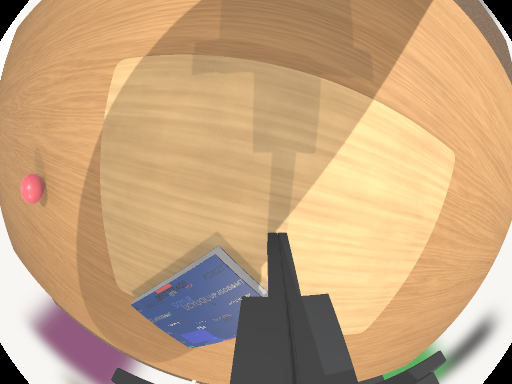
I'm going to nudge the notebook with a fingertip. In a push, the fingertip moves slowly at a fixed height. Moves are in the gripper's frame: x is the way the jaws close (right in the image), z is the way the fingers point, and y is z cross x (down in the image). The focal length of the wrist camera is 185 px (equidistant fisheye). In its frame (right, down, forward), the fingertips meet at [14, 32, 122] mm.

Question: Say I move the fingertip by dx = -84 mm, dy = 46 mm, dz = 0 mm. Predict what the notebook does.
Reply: It slides, and turns counterclockwise by about 25° (seen from above).

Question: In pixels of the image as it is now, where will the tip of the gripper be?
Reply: [175, 279]

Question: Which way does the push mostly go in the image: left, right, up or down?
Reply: left

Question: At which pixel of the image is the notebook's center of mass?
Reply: [199, 313]

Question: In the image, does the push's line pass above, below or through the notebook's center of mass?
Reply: Above it
